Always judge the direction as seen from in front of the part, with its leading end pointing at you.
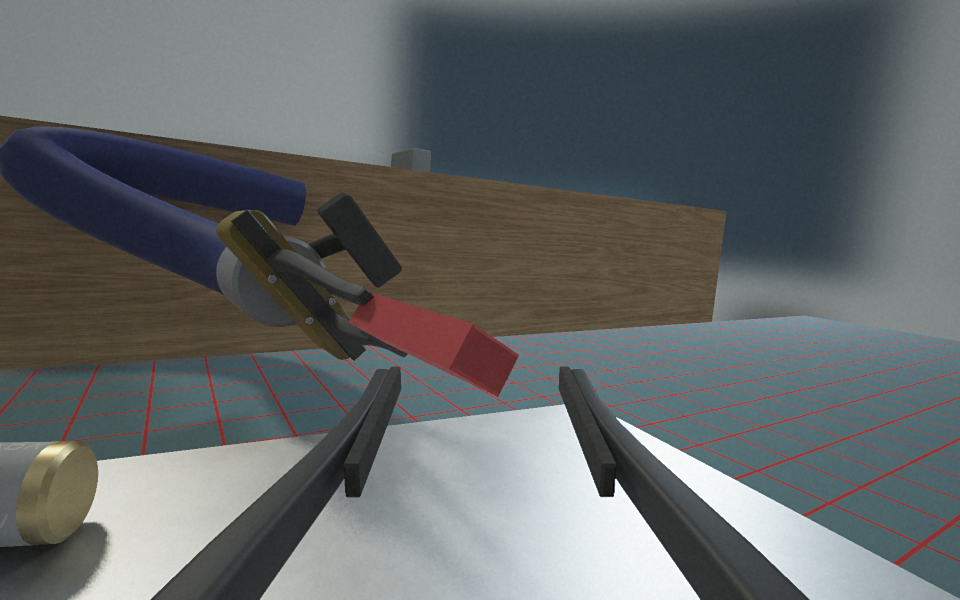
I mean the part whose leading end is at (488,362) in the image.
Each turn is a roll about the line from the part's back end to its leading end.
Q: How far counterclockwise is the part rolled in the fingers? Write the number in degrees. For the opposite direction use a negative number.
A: 19.3
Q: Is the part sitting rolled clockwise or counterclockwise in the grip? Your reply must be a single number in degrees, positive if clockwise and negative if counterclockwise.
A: -19.3
